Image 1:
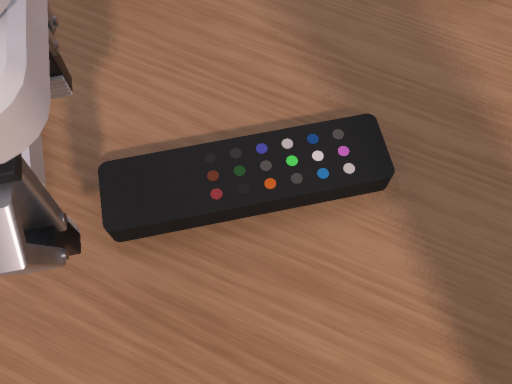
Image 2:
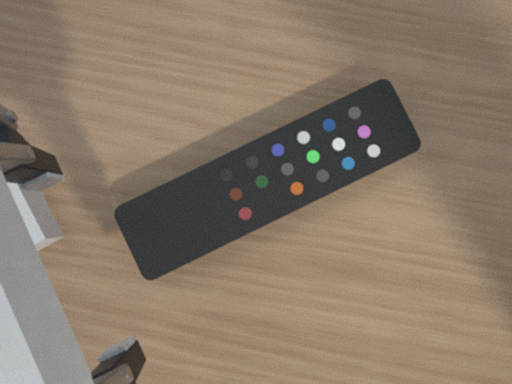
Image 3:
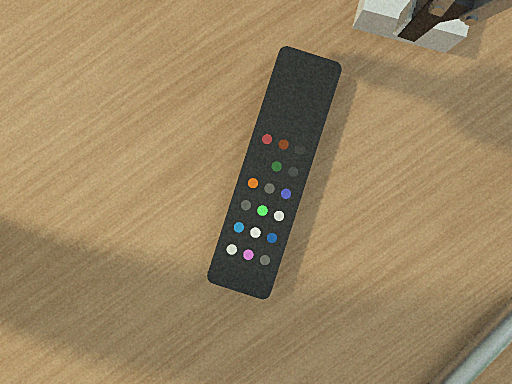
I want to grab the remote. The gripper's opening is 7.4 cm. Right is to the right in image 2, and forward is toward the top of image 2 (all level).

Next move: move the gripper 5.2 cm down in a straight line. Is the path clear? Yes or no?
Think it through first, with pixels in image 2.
Path of the gripper's tip: (87, 262) to (124, 251)
Height above the table: 6.8 cm to 1.6 cm
Nothing is in the way.
Answer: Yes
